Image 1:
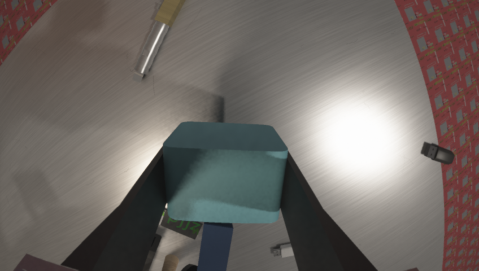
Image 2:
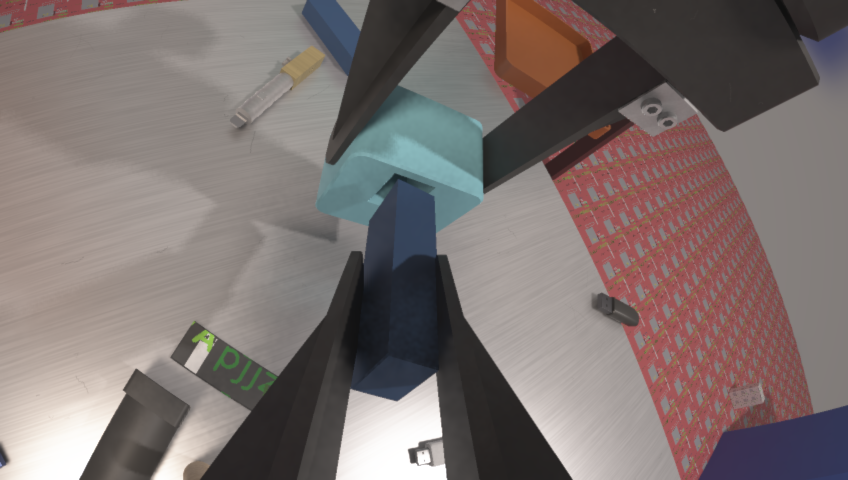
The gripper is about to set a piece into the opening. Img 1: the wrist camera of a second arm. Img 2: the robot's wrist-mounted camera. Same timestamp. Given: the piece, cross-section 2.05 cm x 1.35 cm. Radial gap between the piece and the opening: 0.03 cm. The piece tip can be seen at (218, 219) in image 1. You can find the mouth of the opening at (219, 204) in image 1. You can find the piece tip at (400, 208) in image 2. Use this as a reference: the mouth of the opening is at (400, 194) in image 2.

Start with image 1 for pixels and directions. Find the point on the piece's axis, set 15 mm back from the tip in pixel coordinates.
(214, 247)
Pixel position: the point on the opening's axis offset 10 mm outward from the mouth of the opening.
(219, 221)
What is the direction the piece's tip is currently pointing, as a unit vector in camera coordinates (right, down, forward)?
[0.16, -0.98, 0.08]
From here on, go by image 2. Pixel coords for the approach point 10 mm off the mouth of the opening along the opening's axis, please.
(397, 220)
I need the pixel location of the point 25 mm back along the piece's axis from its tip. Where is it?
(398, 262)
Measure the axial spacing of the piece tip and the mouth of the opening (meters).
0.007
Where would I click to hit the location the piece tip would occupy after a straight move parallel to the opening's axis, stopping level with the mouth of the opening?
(402, 190)
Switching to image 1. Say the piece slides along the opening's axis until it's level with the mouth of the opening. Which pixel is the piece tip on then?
(218, 208)
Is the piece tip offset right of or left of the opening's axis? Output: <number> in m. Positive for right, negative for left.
-0.001
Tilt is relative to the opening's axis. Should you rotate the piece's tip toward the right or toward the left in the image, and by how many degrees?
Toward the left, 7.9°
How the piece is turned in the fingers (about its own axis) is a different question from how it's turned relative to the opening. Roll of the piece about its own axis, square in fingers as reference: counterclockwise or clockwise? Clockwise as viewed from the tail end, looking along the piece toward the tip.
Clockwise
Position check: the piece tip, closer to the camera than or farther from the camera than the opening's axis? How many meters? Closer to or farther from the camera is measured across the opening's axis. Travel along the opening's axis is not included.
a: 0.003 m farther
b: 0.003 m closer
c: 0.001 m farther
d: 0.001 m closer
b
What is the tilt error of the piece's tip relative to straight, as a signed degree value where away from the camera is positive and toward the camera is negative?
+20.4°
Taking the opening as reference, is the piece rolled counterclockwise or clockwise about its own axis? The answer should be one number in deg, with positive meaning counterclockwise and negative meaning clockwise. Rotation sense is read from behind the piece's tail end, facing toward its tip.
-1.1
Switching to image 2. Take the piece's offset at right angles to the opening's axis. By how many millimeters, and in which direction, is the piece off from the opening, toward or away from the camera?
3 mm toward the camera
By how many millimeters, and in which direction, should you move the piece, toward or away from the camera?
3 mm away from the camera
